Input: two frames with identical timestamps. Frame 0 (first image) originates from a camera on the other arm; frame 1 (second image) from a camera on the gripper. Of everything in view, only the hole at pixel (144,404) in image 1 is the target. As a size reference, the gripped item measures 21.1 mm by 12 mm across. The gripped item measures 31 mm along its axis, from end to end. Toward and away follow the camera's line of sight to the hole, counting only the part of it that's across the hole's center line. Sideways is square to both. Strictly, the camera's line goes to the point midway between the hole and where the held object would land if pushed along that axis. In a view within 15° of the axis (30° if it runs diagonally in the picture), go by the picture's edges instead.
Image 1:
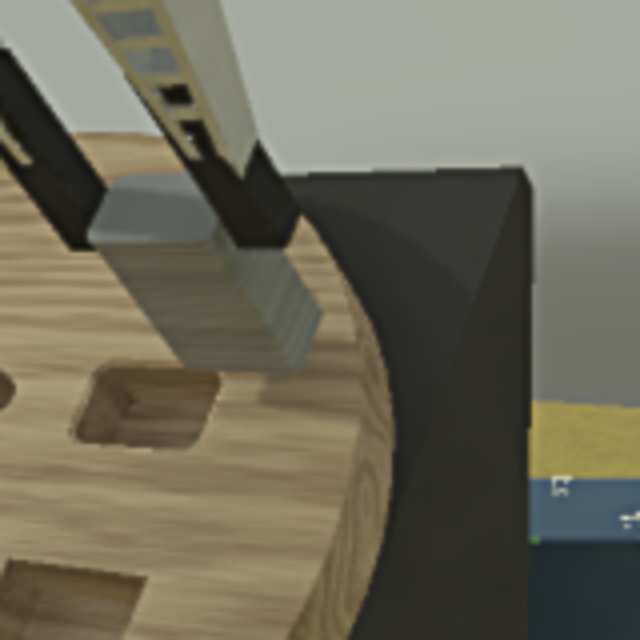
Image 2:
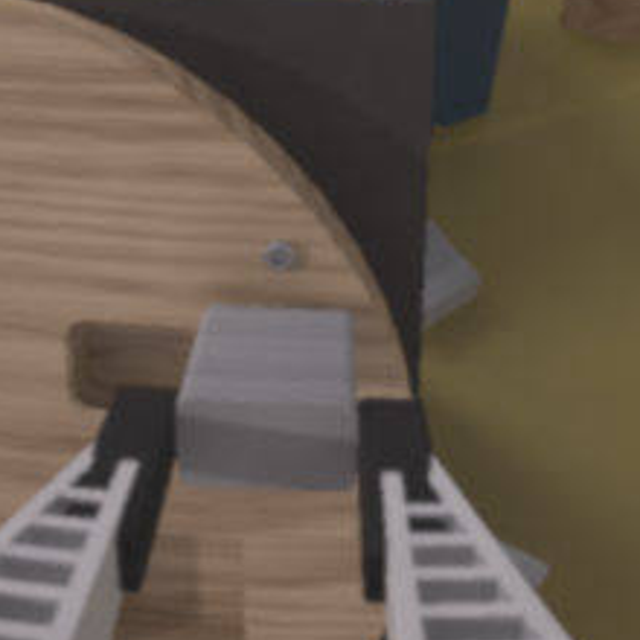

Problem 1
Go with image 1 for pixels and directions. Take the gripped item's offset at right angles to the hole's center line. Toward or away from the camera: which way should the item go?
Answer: Away from the camera
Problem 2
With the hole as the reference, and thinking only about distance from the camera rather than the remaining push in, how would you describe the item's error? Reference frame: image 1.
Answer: Closer to the camera than the target
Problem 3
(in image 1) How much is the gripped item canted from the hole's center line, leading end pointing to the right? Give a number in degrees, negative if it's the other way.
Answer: -1
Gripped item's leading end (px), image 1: (251, 339)
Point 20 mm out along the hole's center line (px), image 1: (83, 331)
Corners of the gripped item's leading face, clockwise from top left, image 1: (207, 306), (326, 308), (298, 374), (179, 369)
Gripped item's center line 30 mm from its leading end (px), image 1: (162, 210)
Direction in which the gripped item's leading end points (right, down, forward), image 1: [0.49, 0.50, 0.72]
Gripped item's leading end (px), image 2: (278, 346)
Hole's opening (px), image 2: (149, 373)
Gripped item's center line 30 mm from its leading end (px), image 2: (266, 444)
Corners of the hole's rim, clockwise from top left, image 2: (69, 323), (229, 333), (230, 421), (74, 410)
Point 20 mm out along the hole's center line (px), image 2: (128, 437)
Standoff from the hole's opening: 6 mm
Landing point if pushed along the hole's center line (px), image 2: (280, 328)
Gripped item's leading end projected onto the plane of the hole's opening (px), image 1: (268, 362)
